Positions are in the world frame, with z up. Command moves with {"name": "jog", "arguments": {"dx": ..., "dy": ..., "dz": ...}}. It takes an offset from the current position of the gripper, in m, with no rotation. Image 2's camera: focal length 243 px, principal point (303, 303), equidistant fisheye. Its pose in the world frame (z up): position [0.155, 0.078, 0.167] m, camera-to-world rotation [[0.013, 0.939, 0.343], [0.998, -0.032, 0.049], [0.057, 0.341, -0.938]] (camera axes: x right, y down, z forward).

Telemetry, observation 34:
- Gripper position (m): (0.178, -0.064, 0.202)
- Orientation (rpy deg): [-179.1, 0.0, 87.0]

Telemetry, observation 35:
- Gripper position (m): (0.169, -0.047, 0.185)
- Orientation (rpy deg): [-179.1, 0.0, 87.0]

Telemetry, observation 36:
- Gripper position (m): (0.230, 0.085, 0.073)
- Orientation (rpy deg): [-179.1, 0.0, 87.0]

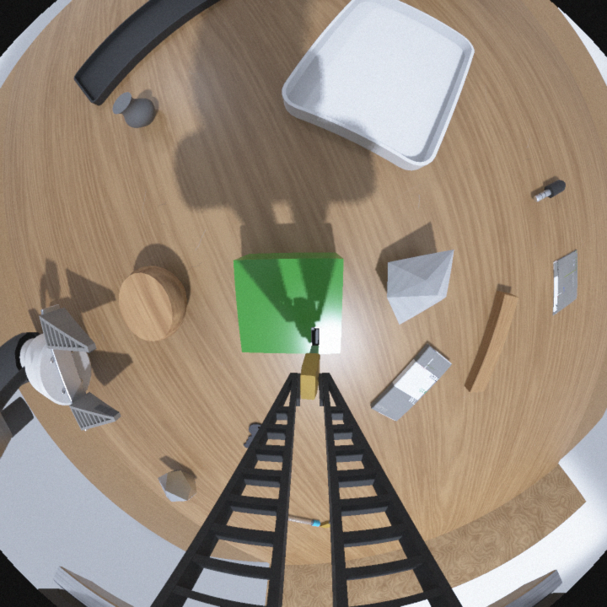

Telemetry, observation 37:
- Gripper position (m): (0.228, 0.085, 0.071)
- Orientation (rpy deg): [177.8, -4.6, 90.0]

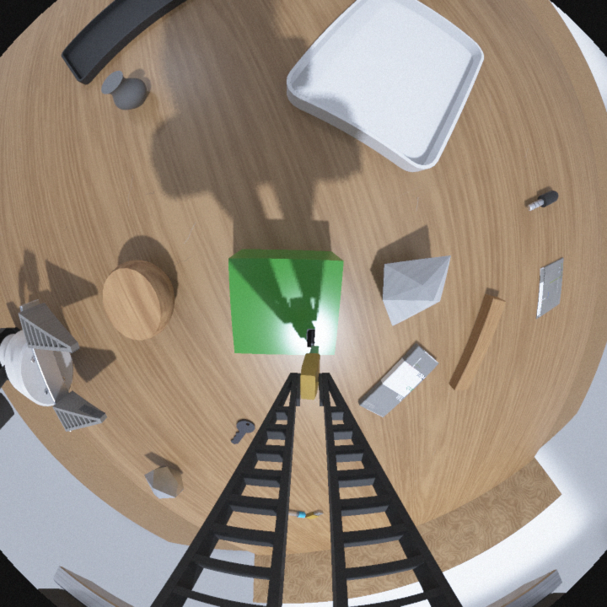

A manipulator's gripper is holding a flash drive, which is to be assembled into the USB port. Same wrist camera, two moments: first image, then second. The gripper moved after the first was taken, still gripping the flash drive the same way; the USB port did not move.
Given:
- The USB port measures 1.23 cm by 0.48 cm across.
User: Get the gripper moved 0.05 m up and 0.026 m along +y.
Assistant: {"name": "jog", "arguments": {"dx": 0.000, "dy": 0.026, "dz": 0.050}}
